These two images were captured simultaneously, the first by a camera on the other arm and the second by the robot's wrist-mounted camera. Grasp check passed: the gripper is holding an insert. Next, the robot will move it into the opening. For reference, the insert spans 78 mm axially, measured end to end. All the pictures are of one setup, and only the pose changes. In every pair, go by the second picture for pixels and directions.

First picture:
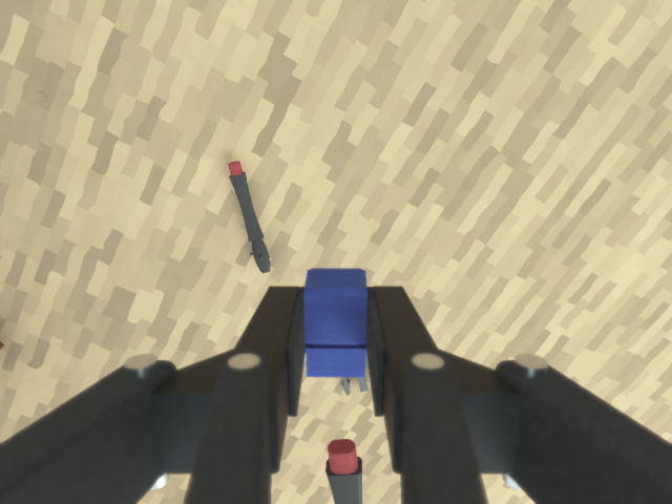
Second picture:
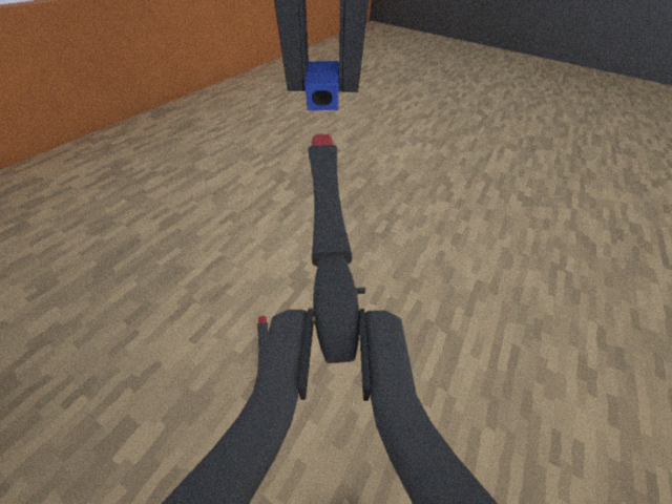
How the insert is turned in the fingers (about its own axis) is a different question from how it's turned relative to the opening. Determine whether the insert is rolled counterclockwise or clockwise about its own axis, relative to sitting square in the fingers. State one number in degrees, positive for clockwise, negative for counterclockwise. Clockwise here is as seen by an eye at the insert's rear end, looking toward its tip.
0

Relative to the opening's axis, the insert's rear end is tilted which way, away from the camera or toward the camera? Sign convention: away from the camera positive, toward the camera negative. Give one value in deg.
-1

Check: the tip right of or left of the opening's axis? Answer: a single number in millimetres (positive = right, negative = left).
1

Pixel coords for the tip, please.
(321, 140)

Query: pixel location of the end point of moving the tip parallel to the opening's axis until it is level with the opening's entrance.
(325, 99)

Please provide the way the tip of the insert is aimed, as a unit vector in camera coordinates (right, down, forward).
[-0.08, -0.80, 0.60]

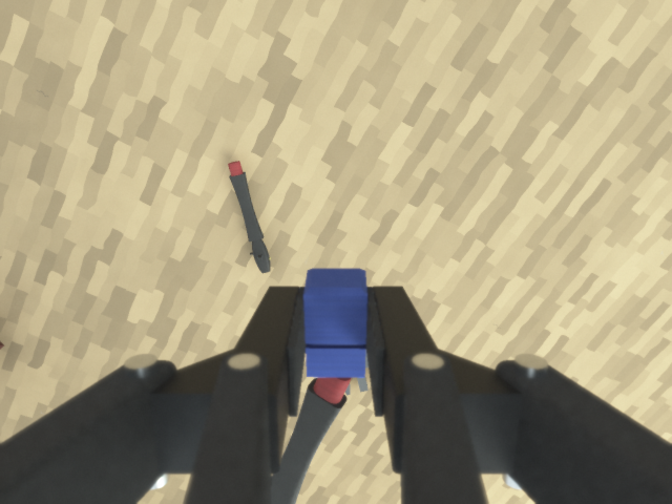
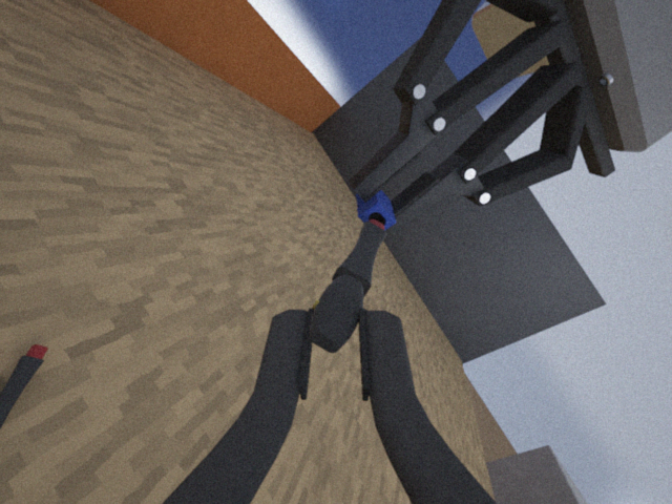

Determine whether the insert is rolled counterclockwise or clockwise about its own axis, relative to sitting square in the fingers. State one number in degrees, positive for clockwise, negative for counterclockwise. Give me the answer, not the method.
26

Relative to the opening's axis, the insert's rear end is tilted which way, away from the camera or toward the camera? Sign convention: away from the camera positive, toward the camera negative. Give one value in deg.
-17

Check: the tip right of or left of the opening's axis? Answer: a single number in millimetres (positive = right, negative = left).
-1

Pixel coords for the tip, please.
(375, 226)

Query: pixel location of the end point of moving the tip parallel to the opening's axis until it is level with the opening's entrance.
(375, 222)

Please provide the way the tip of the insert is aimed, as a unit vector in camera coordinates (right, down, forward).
[0.25, -0.36, 0.90]

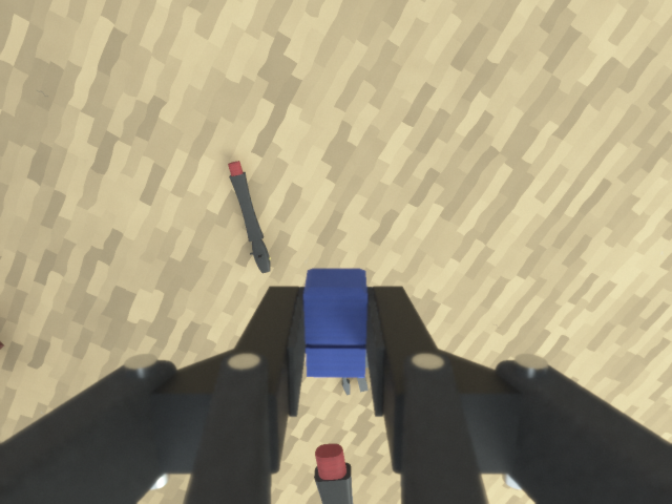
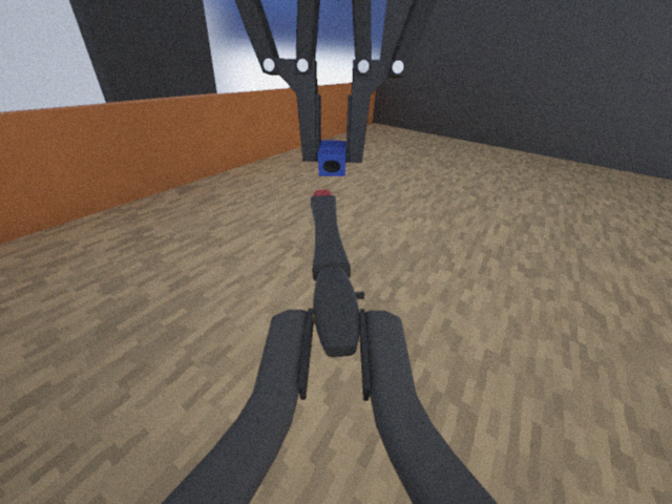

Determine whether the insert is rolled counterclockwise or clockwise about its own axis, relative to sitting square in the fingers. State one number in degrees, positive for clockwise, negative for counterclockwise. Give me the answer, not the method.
0

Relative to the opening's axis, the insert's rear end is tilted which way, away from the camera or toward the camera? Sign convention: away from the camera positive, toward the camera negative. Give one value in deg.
-6

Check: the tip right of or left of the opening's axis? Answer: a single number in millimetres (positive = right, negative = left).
-2

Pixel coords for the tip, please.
(322, 195)

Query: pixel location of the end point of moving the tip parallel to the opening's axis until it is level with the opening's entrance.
(327, 166)

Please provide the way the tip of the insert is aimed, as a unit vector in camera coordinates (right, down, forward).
[-0.09, -0.55, 0.83]

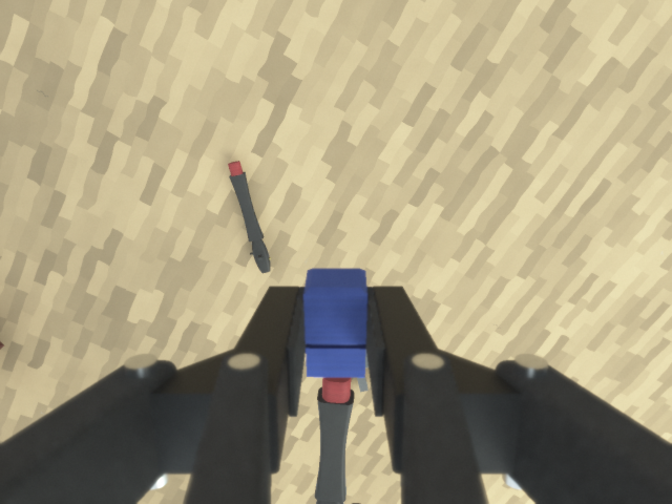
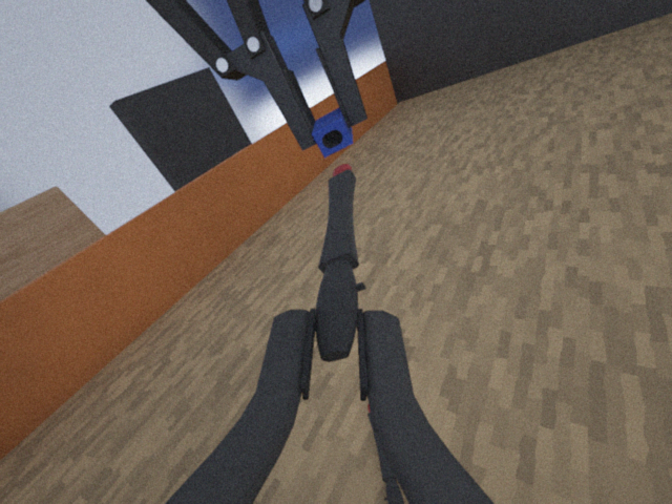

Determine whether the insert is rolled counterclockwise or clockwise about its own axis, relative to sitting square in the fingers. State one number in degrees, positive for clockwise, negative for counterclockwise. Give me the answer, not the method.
-30

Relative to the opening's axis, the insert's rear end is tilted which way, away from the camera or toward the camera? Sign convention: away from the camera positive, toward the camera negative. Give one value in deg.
4

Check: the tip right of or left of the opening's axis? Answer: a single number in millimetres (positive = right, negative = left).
5

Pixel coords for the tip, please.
(342, 170)

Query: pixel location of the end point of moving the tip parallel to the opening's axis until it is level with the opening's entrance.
(342, 159)

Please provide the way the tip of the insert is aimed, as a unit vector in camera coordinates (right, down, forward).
[0.04, -0.67, 0.74]

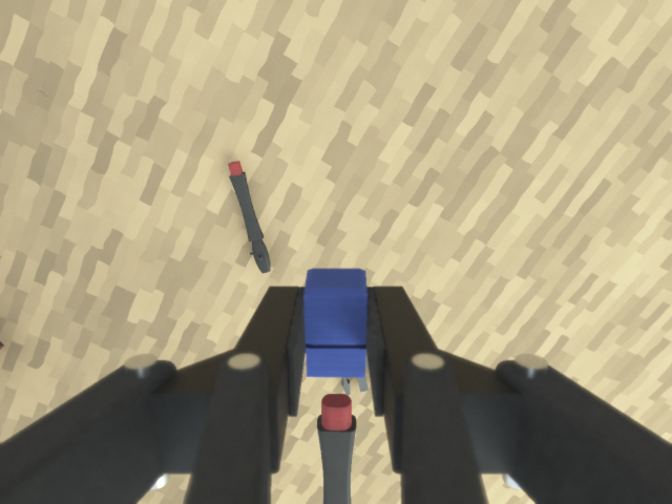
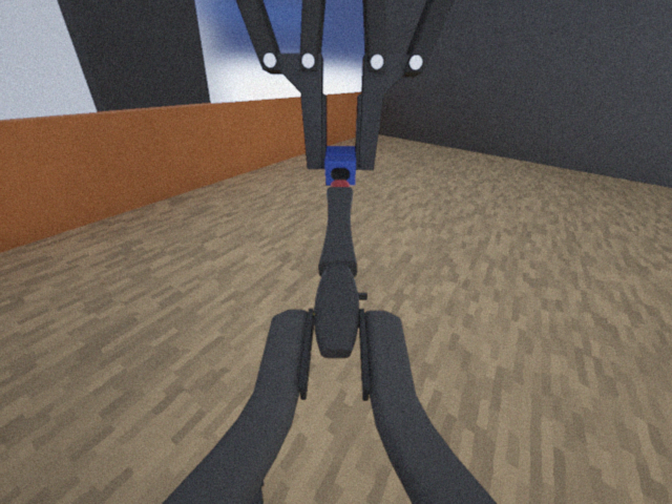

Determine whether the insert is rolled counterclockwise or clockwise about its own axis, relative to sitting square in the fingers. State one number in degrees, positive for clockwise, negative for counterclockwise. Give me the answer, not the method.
0

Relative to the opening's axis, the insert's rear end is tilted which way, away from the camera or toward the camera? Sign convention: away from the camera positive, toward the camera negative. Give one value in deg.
0

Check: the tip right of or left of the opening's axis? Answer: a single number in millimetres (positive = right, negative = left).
0

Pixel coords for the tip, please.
(340, 185)

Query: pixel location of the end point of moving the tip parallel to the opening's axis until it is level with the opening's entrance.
(340, 174)

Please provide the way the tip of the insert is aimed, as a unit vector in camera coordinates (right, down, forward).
[0.02, -0.60, 0.80]

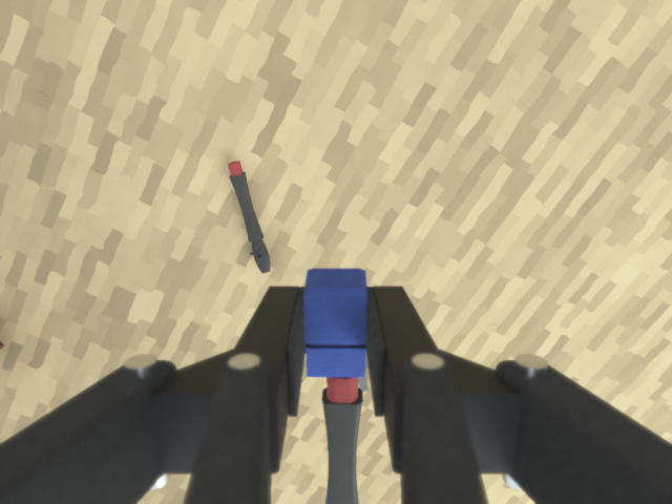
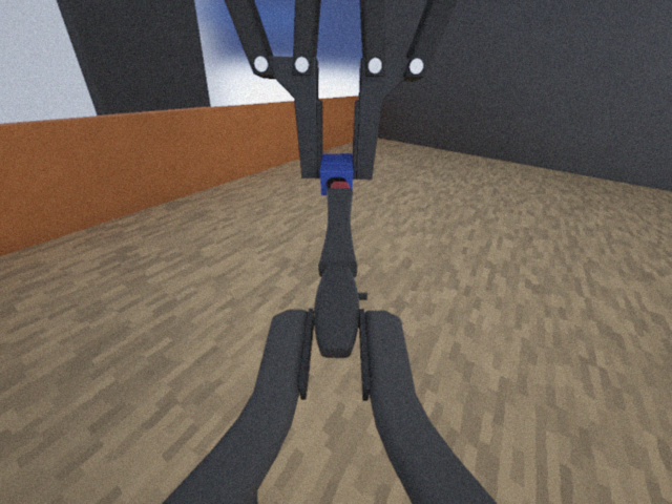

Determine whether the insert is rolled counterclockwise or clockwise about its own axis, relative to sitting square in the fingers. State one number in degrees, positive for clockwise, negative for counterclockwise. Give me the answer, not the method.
0

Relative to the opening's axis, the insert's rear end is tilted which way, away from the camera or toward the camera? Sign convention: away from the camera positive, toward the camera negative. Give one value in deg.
0

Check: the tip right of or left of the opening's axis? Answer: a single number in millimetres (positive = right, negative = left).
1

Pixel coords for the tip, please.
(340, 187)

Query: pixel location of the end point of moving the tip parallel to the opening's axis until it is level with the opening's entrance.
(340, 184)

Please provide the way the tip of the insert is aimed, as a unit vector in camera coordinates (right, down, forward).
[0.02, -0.59, 0.80]
